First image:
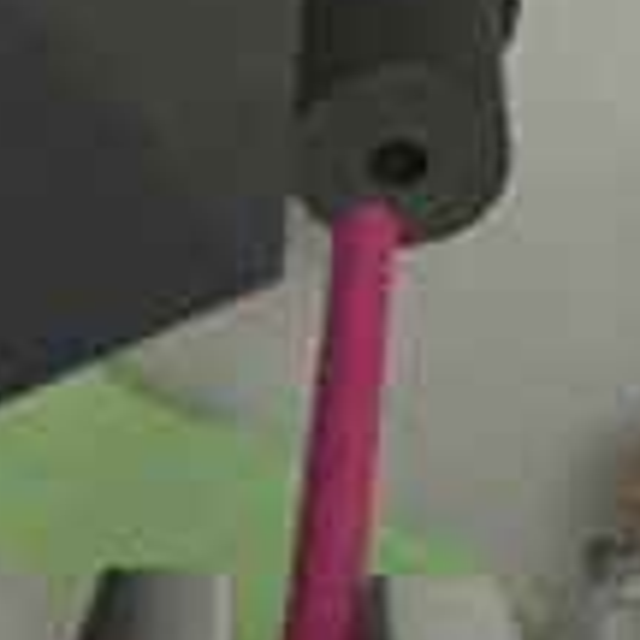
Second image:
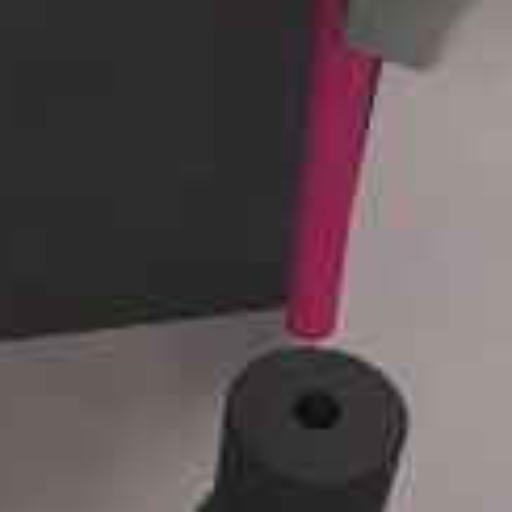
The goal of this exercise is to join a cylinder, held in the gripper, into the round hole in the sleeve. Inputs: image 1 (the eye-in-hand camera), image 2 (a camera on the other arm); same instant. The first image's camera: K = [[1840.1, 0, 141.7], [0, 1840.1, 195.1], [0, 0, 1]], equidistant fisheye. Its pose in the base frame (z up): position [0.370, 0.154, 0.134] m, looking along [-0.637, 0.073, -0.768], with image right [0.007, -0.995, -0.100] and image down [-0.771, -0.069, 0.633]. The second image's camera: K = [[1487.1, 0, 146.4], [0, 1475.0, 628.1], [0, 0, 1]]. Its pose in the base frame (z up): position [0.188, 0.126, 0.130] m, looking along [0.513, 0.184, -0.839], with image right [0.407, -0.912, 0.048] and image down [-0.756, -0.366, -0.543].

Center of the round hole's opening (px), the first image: (398, 164)
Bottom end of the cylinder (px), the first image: (365, 229)
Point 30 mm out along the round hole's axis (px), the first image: (399, 453)
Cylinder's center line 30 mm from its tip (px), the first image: (330, 546)
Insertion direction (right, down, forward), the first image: [0.10, -0.63, 0.77]
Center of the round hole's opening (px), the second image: (317, 410)
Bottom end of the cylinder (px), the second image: (310, 324)
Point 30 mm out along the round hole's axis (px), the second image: (372, 158)
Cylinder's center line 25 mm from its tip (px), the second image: (339, 87)
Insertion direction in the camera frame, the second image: [-0.05, 0.54, 0.84]
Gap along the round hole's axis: 0.0093 m
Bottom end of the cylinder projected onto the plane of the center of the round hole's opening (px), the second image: (296, 393)
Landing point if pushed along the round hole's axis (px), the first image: (366, 150)
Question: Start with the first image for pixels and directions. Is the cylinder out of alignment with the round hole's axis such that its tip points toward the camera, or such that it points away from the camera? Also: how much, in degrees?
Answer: Away, 1°
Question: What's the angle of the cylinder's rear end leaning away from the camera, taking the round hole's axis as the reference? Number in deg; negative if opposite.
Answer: -1
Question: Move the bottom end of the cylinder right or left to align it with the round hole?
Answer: Right
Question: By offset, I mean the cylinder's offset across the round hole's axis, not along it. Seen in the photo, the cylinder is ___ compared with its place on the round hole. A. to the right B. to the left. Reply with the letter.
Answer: B
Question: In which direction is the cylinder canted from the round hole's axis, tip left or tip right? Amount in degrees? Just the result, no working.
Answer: Right, 3°
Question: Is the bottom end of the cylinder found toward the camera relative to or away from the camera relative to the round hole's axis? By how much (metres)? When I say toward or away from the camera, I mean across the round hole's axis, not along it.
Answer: Toward, 0.0014 m
